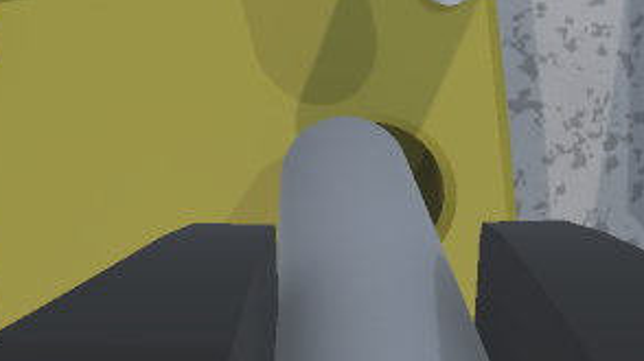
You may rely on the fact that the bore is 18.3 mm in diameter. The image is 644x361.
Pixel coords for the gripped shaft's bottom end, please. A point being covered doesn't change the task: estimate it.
(344, 176)
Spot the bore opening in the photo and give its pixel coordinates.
(369, 198)
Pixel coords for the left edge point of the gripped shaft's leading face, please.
(287, 181)
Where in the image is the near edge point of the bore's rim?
(365, 125)
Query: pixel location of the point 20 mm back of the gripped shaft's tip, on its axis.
(355, 235)
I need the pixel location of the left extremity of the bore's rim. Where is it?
(294, 203)
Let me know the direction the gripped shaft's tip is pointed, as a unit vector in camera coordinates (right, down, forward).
[-0.04, -0.16, 0.99]
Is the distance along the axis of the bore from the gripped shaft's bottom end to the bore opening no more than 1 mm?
no
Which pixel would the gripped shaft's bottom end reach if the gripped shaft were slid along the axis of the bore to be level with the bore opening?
(344, 159)
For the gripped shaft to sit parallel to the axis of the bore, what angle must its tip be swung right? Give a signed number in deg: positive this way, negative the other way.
+2
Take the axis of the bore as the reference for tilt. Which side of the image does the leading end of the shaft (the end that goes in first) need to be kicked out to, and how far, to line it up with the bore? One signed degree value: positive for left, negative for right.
-2°
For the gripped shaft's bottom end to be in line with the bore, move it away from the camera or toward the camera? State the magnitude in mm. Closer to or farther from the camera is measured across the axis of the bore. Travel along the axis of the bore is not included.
away, 5.0 mm
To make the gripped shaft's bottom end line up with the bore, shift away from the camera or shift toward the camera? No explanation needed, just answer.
away
